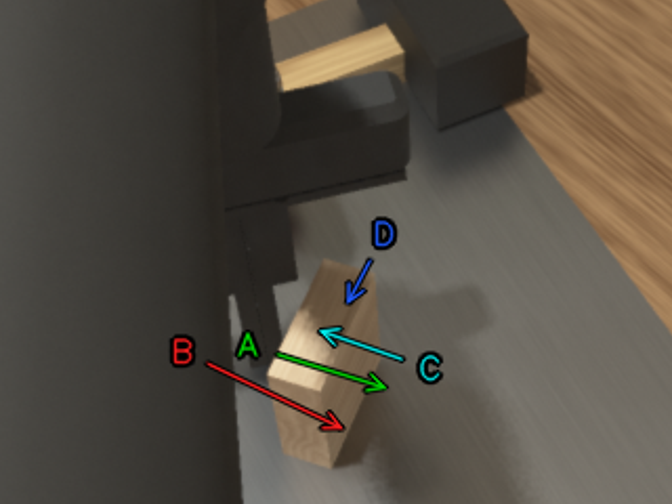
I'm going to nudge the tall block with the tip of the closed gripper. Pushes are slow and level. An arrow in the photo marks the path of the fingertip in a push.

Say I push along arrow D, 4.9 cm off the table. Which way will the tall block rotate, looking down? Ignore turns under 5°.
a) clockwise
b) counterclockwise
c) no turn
c

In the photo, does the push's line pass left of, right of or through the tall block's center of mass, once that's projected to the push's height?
Through it

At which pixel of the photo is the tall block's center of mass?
(327, 365)
